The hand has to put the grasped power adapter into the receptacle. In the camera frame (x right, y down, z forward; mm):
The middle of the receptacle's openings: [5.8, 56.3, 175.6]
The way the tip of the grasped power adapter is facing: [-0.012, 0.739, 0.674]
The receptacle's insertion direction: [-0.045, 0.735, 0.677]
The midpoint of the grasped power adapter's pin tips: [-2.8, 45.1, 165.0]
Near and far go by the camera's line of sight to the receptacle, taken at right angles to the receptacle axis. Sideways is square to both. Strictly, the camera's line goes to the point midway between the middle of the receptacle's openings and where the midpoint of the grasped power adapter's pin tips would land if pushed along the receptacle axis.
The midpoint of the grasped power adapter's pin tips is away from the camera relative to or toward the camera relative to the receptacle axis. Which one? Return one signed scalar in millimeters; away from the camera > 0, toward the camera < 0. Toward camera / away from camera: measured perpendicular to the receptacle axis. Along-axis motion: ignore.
-1
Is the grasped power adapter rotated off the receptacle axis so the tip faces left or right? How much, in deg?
right, 2°
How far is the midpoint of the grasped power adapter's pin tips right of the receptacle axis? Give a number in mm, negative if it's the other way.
-9
